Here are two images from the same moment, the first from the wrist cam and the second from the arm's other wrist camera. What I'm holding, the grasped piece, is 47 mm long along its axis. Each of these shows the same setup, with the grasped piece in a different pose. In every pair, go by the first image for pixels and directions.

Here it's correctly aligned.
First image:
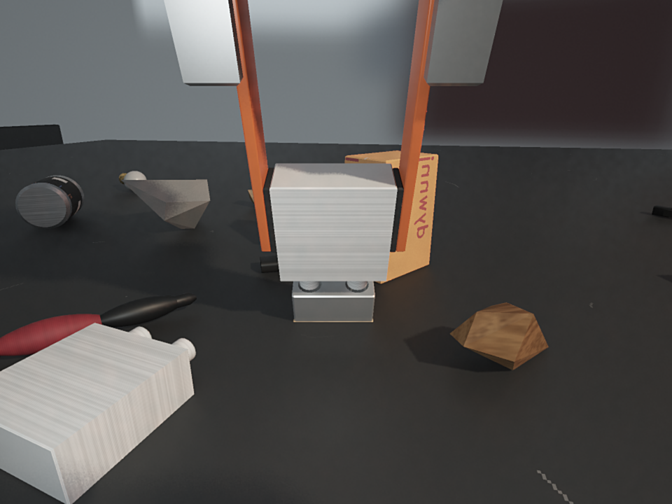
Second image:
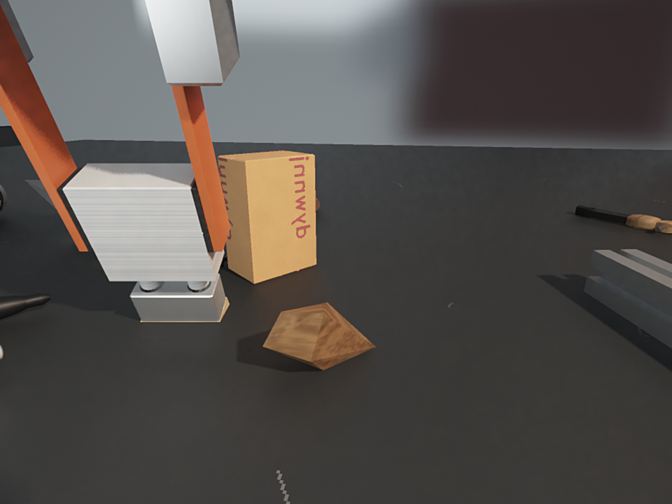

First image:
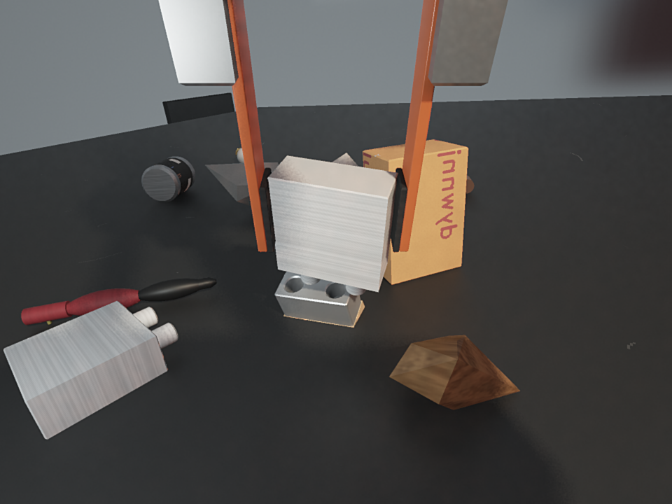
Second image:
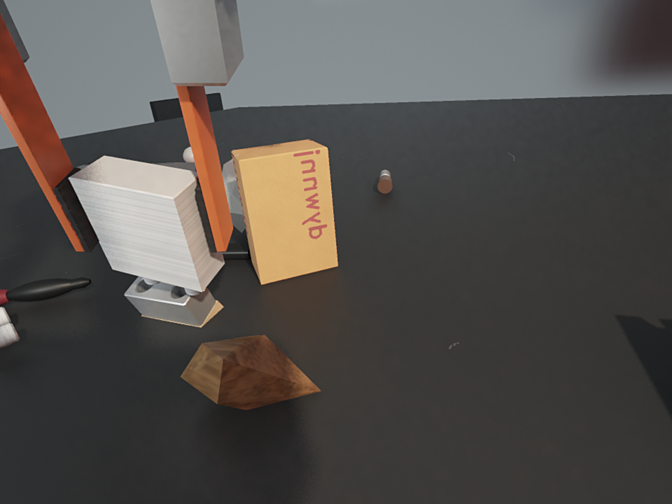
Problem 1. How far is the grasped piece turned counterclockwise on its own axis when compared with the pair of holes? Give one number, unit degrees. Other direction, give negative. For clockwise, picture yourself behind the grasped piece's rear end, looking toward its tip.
1.1
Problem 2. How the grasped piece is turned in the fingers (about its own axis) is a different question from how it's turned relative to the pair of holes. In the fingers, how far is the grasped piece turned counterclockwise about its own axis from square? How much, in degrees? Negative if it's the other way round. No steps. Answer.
-17.7
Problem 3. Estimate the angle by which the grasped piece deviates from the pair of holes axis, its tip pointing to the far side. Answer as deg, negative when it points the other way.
-1.0
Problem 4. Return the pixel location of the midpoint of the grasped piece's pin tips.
(333, 283)
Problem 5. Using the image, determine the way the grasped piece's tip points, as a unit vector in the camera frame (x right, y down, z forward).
[0.00, 0.76, 0.65]

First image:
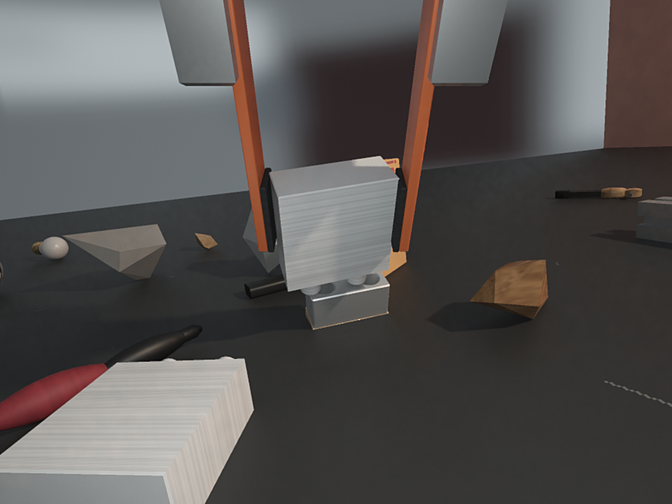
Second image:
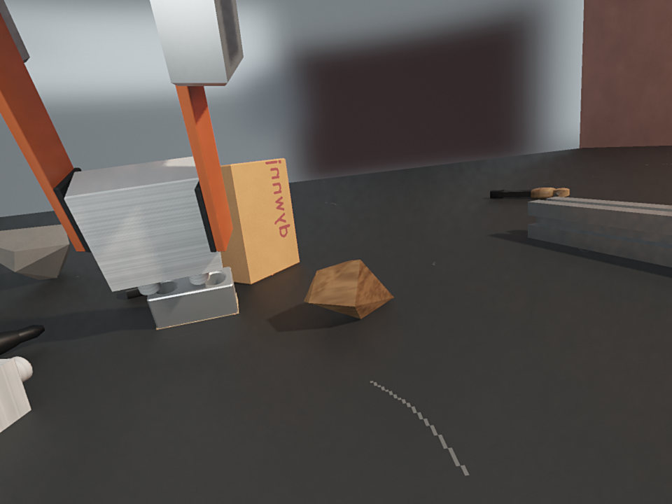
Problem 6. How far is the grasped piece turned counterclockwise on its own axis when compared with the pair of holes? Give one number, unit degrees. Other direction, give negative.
0.9
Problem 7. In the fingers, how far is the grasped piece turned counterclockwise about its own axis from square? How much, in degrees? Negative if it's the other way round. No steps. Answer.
17.0
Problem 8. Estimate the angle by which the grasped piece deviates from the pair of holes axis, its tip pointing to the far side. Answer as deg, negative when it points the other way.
6.5
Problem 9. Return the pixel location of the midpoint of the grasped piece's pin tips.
(333, 283)
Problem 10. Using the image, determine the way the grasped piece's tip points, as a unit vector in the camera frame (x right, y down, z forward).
[0.00, 0.76, 0.65]

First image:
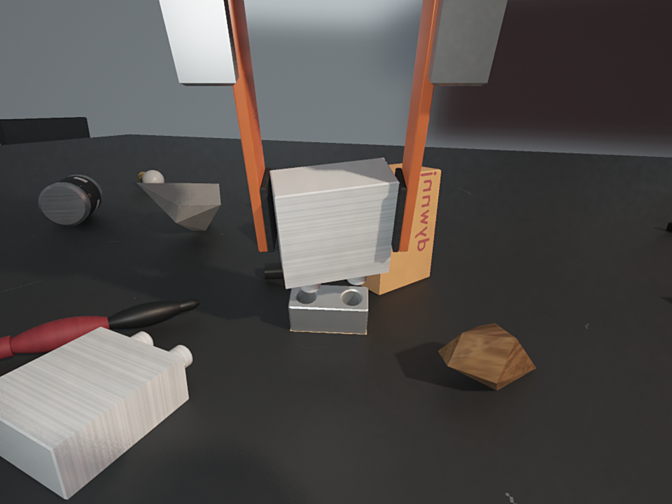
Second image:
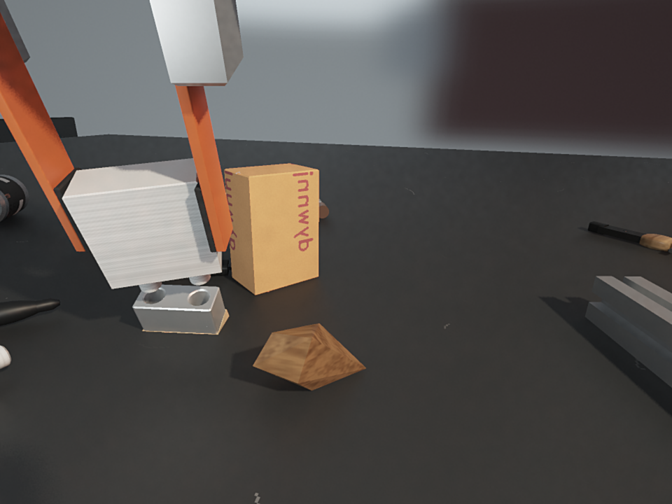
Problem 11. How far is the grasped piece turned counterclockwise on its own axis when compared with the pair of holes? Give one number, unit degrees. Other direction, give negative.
15.5
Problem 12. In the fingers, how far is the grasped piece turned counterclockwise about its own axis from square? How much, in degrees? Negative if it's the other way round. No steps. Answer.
12.3
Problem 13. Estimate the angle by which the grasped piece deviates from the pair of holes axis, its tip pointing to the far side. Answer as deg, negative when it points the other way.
1.0
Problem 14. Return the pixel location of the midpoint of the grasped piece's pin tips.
(333, 282)
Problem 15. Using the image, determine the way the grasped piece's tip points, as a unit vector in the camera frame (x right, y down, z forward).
[0.00, 0.75, 0.67]
